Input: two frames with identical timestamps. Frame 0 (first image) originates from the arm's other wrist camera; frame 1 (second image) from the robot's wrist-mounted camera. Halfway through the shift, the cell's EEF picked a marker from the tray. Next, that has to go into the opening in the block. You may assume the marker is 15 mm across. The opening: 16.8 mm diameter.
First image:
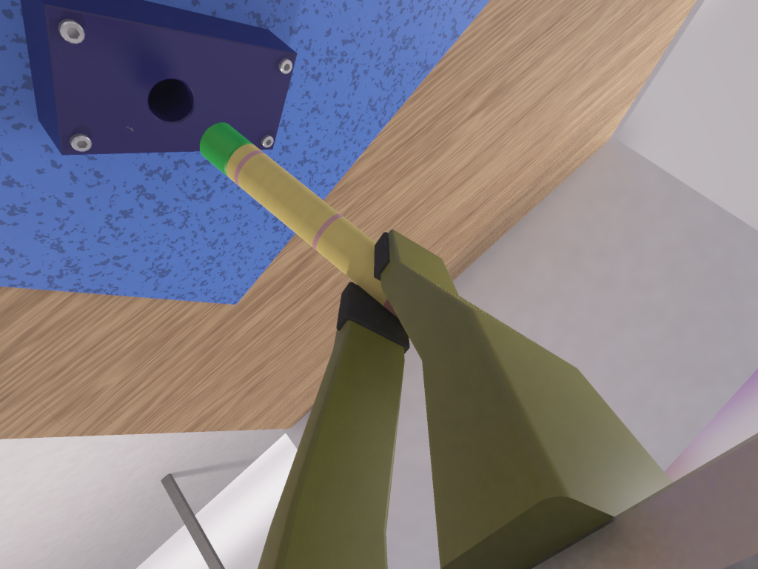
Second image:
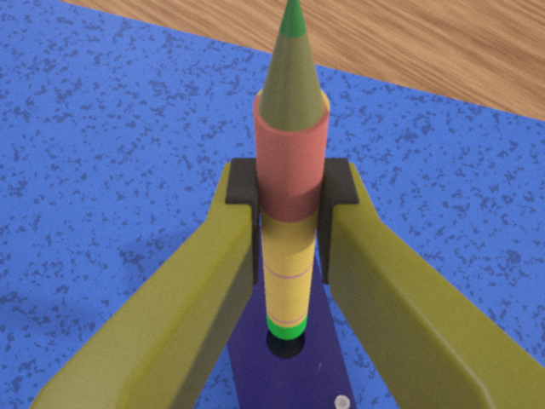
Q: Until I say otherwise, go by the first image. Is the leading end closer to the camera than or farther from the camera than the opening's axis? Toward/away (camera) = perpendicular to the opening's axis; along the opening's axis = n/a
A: Farther
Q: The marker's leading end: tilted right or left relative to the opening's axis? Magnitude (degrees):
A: 7° left
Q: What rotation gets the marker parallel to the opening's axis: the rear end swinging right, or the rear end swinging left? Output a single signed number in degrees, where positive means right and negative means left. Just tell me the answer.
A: -7
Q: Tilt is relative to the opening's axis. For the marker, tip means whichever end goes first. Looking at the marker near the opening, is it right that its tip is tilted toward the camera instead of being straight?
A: Yes
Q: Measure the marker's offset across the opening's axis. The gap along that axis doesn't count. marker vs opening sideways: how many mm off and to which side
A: 2.2 mm, right
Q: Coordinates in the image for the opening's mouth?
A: [172, 101]
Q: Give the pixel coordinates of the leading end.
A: [215, 139]
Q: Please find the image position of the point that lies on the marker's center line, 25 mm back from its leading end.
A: [264, 179]
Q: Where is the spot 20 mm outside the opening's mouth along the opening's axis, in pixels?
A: [198, 130]
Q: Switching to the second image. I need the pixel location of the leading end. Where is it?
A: [286, 321]
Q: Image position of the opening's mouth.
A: [285, 338]
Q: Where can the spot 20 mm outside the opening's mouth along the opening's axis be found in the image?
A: [286, 333]
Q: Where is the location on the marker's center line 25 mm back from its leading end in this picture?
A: [287, 295]
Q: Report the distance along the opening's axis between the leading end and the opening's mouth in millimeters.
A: 24.5 mm
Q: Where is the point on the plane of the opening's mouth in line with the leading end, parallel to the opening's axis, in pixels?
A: [285, 328]
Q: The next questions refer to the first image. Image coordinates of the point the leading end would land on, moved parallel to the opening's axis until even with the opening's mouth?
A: [182, 104]
